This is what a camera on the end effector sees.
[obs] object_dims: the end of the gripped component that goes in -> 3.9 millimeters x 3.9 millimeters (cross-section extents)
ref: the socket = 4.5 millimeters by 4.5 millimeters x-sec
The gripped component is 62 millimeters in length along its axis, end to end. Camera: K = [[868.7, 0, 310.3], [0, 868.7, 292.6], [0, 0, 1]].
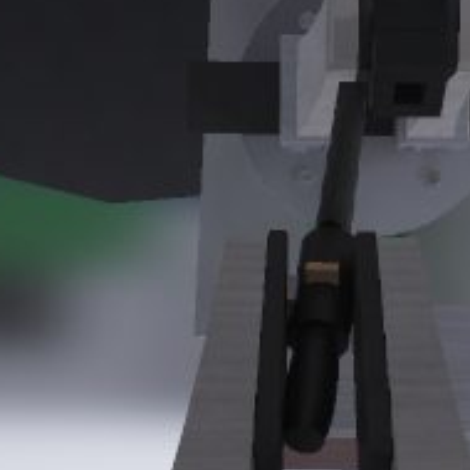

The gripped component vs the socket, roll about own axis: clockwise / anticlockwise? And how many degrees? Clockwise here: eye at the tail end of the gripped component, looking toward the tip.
Unclear from this view: probably between 3° clockwise and 29° anticlockwise. I'd look again from closer, or from another side.
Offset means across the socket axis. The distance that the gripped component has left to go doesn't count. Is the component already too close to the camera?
Yes
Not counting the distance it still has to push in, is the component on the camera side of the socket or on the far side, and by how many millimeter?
On the camera side, 1.8 mm.
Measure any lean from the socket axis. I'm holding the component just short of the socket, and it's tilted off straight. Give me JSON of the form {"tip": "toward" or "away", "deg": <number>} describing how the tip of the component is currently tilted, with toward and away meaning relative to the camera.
{"tip": "away", "deg": 15}
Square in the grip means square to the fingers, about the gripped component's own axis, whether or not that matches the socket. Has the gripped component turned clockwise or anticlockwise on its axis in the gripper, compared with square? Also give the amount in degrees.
Unclear from this view: somewhere between 24° clockwise and 7° anticlockwise. I'd look again from closer, or from another side.
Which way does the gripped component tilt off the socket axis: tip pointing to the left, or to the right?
right
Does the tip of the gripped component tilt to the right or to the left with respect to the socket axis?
right
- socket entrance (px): [408, 94]
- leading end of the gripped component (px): [352, 92]
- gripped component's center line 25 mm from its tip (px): [337, 199]
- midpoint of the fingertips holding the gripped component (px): [321, 275]
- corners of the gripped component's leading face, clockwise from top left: [339, 80], [366, 81], [366, 104], [340, 103]
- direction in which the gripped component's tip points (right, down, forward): [0.11, -0.70, 0.70]
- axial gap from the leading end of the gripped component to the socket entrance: 0.7 mm
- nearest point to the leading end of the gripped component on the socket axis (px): [409, 98]
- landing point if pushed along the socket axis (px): [352, 89]
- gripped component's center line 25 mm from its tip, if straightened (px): [354, 233]
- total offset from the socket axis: 8.4 mm
